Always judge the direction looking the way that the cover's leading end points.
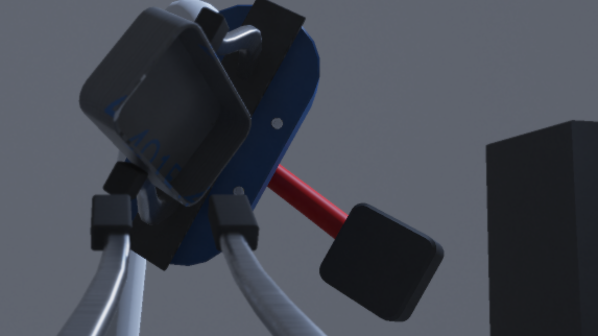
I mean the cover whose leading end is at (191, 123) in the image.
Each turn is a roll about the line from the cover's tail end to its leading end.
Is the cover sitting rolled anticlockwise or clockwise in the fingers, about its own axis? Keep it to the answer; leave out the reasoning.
anticlockwise
